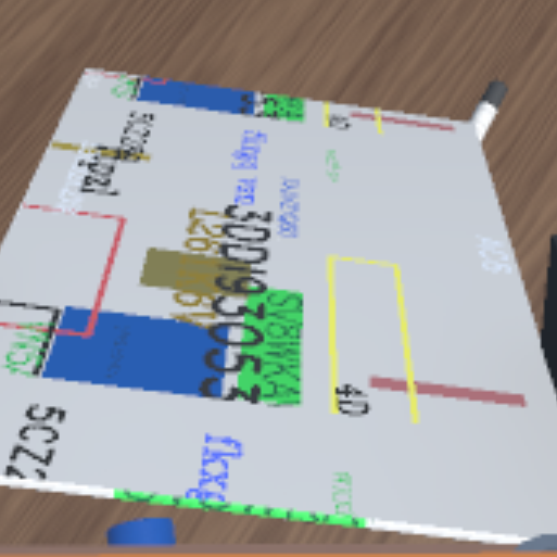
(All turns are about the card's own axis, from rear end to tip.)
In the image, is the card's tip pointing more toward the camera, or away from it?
Away
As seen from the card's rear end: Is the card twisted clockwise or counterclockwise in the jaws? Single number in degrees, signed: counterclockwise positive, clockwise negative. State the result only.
-8
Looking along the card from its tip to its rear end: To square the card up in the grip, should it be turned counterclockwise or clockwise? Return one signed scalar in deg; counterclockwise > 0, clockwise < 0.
-8
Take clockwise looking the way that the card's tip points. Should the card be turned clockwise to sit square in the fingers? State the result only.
No
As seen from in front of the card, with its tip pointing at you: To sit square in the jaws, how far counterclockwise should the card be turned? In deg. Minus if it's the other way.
-8
